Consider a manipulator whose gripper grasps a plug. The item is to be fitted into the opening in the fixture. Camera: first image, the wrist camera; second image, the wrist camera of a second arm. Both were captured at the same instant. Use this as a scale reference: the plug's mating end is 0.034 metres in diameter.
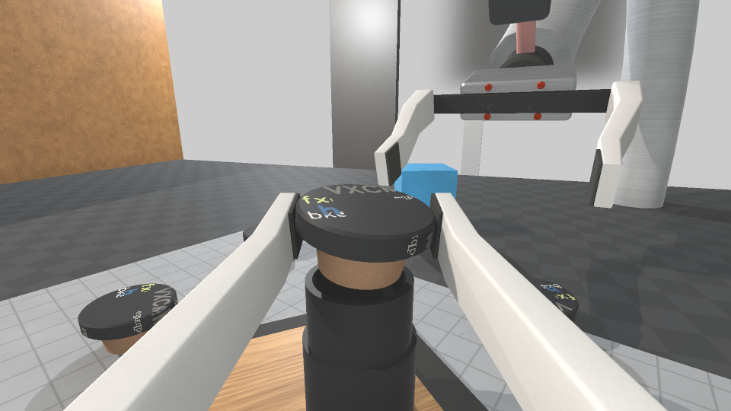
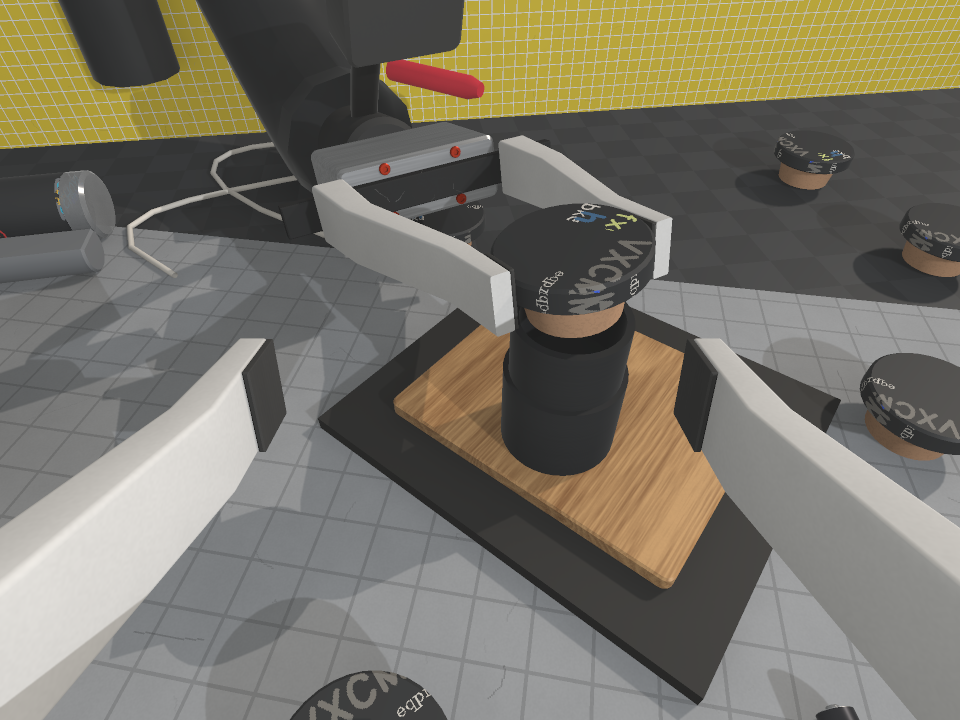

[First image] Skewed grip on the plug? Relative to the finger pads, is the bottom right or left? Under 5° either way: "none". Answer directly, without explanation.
left
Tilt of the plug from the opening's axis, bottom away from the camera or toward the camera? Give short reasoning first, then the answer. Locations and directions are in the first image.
If it were straight, the plug would be seen about 65° from end-on
It's seen about 59° from end-on
Its top leans 65 - 59 = 6° toward the camera, so its bottom points away from the camera
Answer: away
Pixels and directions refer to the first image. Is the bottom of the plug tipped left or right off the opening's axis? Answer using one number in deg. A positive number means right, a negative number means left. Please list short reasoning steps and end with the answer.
Bottom at (360, 265)
20 mm back along its center line: (365, 215)
If it were straight, that would be at (359, 212)
The difference has a component of 5.9 px right
At about 2.86 px/mm, that's 5.9 / 2.86 = 2.1 mm
Its top leans asin(2.1 / 20) = 6° that way, so its bottom points left
Answer: -6
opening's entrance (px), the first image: (359, 276)
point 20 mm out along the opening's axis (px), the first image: (359, 224)
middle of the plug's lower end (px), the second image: (573, 306)
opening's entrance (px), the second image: (572, 316)
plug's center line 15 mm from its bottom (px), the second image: (572, 267)
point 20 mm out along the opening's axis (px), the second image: (579, 266)
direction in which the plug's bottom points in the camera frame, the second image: [0.15, 0.73, 0.67]
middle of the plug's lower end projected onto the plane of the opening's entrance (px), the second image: (572, 317)
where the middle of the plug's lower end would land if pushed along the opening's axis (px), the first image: (360, 276)
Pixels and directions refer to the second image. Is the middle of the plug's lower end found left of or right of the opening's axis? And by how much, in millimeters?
0.1 mm left
